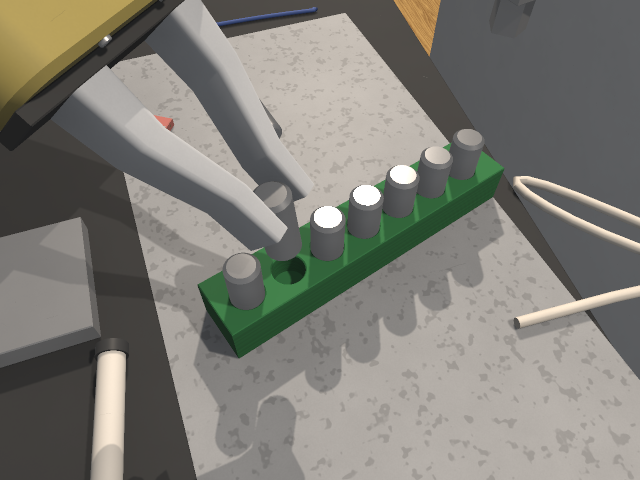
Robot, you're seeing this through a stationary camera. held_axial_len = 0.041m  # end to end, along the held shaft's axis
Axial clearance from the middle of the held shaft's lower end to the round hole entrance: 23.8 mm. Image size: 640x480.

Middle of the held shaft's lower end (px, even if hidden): (284, 247)
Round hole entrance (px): (288, 269)
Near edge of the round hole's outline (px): (289, 283)
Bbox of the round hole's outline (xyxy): [271, 255, 305, 283]
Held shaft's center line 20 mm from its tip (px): (277, 223)
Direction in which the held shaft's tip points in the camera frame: [0.08, 0.56, 0.82]
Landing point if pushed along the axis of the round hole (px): (286, 273)
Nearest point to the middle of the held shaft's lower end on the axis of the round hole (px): (286, 242)
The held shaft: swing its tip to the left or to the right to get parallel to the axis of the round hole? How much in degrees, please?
5.2° left
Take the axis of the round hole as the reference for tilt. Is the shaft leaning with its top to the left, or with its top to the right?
Top to the left
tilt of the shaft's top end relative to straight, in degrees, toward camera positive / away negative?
+1.7°
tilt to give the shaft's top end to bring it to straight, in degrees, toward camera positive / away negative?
-1.7°
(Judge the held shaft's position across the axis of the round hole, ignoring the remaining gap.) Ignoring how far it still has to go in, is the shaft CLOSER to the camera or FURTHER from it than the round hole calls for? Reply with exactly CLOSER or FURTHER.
CLOSER
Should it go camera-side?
No.
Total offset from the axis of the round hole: 0.30 cm
